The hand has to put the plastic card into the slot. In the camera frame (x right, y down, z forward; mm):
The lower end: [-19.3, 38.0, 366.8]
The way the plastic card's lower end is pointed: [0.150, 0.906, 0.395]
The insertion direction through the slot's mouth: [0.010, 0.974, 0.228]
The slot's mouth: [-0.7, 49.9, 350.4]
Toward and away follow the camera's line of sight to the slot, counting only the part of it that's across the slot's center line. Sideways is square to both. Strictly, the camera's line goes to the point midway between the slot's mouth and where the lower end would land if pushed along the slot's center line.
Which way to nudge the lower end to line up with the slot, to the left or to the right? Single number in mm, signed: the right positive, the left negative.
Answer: 17.9

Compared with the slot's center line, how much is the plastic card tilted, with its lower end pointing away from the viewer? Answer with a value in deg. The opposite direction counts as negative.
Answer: 10

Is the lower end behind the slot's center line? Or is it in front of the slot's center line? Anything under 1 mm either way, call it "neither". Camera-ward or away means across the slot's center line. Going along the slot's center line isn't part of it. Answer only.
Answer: Behind

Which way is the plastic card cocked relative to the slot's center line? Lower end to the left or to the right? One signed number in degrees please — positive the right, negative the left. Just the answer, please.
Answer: 8
